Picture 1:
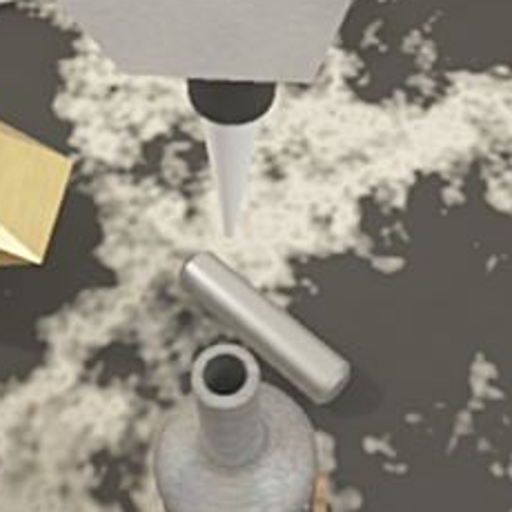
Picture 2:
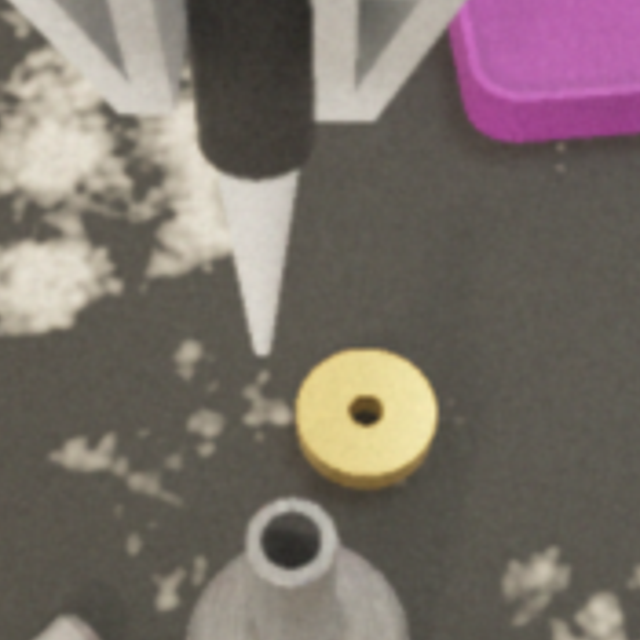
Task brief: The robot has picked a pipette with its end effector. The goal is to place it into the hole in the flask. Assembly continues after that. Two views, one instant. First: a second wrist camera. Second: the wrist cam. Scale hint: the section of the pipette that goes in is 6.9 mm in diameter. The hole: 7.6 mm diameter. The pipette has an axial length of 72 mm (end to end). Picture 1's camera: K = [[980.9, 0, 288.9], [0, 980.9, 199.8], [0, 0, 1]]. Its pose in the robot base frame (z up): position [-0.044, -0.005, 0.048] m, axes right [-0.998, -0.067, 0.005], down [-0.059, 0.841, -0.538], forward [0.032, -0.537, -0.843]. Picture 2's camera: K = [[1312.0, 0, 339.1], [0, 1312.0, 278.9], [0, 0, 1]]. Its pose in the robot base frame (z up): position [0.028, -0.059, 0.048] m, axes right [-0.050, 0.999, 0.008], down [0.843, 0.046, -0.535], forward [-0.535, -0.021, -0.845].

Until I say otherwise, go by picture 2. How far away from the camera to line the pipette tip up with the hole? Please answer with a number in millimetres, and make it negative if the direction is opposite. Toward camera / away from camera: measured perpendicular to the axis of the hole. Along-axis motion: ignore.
-2.8
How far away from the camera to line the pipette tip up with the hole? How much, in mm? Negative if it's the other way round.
-2.8
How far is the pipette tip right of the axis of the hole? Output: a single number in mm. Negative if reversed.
-1.5
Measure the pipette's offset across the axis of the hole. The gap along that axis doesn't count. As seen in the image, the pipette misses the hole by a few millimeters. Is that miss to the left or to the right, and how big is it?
To the left, 1.5 mm
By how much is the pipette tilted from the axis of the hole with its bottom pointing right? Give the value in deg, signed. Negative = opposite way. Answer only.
-1.7
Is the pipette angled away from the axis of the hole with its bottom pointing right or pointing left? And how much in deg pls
Left, 1.7°
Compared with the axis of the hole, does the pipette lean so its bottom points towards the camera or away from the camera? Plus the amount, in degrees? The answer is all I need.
Towards, 3.0°
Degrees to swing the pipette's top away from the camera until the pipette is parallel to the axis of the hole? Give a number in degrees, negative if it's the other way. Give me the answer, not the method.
-3.0
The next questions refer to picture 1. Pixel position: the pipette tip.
(229, 233)
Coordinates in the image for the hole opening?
(224, 374)
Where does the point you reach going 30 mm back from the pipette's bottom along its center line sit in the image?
(231, 91)
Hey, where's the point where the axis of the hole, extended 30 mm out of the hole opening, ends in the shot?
(213, 290)
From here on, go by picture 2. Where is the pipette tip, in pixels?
(262, 349)
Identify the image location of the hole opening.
(291, 540)
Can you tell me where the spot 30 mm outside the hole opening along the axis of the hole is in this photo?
(284, 432)
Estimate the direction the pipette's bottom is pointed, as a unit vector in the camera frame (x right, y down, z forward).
[-0.03, 0.58, 0.81]
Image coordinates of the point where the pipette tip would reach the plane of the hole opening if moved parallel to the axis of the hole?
(277, 519)
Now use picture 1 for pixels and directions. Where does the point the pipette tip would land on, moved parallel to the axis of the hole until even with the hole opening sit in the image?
(241, 364)
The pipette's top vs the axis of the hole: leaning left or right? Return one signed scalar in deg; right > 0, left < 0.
+2.9
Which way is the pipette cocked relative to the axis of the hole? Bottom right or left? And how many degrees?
Left, 2.9°
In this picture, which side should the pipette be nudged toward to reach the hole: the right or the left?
It should be nudged toward the left.
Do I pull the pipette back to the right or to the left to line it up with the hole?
left
